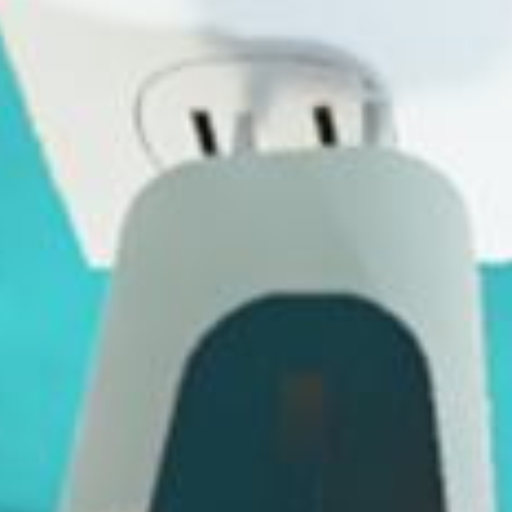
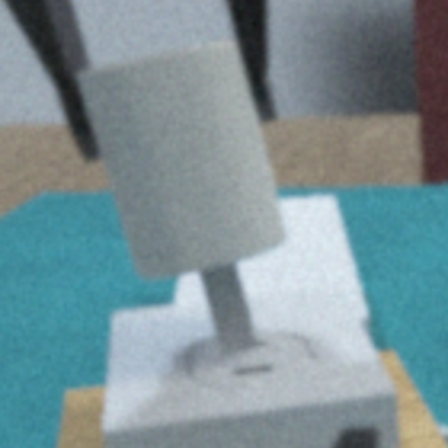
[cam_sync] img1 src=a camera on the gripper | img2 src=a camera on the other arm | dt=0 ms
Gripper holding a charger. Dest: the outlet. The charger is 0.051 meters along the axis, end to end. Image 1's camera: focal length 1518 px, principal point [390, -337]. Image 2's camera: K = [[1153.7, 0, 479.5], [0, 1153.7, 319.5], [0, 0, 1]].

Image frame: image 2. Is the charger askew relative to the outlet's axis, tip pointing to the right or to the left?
right
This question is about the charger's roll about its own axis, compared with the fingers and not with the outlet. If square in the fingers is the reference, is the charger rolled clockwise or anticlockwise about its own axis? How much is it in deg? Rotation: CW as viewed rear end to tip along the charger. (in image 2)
5 deg anticlockwise
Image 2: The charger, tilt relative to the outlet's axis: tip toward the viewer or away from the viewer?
toward
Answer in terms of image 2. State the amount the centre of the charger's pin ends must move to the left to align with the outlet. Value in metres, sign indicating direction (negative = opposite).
-0.0016
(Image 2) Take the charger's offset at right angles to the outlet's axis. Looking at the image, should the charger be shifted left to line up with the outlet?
No
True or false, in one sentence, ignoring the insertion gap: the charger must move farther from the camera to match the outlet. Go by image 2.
False, it must not move farther from the camera.
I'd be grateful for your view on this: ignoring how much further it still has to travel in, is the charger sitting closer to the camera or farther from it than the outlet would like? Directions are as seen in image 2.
farther
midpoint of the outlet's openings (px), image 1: [265, 130]
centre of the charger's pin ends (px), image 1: [310, 129]
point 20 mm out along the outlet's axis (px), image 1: [233, 306]
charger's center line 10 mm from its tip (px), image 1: [305, 201]
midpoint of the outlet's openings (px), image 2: [250, 357]
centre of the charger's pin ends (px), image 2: [239, 342]
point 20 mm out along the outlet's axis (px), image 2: [238, 247]
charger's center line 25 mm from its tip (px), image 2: [201, 207]
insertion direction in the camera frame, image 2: [0.03, 0.94, 0.33]
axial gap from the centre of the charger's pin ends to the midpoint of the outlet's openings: 0.0011 m
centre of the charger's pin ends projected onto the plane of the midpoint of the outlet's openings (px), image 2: [240, 348]
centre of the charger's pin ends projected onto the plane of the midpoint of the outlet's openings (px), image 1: [311, 120]
